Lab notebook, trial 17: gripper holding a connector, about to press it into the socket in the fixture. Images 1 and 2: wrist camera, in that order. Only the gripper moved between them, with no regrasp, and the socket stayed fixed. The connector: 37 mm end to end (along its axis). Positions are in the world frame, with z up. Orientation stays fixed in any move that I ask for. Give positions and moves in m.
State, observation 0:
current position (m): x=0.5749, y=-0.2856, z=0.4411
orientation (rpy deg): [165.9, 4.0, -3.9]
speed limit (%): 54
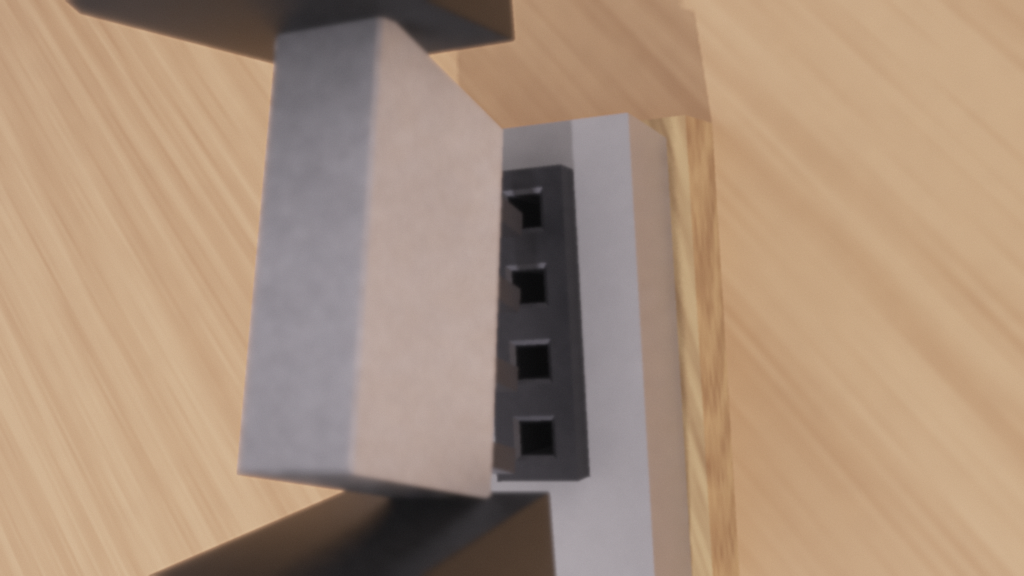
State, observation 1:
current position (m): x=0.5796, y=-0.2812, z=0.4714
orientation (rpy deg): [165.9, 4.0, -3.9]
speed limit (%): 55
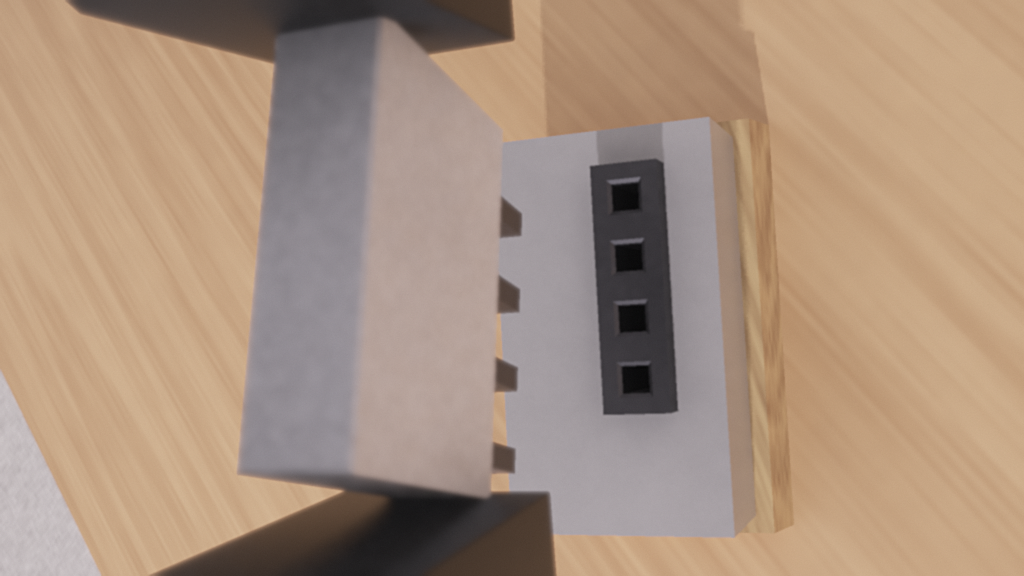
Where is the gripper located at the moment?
x=0.5796, y=-0.2812, z=0.4714
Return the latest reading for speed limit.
55%
